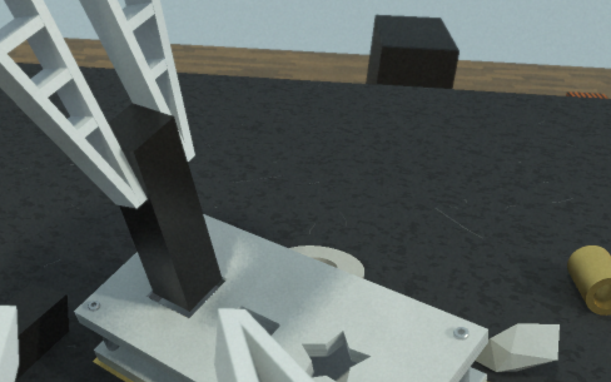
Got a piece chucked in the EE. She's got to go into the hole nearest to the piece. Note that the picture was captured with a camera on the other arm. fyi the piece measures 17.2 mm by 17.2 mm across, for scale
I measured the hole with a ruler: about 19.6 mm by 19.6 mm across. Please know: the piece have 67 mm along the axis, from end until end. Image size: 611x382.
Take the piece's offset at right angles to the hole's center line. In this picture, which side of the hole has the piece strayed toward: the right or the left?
It has strayed toward the right.
